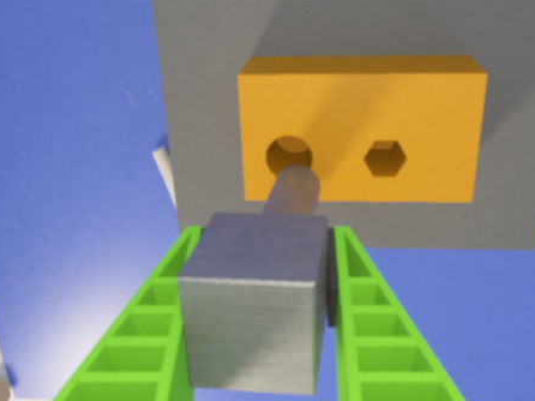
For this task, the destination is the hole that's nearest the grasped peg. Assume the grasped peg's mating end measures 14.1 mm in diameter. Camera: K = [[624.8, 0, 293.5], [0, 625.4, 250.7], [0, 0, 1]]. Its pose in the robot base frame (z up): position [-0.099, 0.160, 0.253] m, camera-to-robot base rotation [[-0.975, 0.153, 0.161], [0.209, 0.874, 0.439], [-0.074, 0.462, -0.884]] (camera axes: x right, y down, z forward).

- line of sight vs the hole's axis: 20 deg
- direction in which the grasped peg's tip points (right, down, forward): [0.12, -0.45, 0.88]
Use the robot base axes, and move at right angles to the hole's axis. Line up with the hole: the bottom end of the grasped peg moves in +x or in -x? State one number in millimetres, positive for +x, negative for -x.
1.3
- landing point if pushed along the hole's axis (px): (298,181)
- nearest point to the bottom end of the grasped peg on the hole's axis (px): (287,163)
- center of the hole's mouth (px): (289,158)
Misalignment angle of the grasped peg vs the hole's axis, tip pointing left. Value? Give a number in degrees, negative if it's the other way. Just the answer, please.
-3
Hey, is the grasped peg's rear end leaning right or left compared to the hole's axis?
left
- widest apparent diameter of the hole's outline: 47 px
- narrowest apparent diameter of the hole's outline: 45 px
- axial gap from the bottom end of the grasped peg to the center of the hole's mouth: 4.7 mm
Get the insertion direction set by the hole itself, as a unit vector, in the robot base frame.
[0.00, 0.00, -1.00]
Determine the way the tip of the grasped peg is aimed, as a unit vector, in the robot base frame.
[-0.04, 0.02, -1.00]
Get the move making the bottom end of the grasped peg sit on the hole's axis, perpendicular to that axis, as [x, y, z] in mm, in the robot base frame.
[1.3, -7.9, 0.0]
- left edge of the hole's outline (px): (265,153)
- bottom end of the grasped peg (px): (297,187)
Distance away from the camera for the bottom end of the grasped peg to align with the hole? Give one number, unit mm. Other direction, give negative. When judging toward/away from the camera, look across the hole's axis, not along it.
-6.7
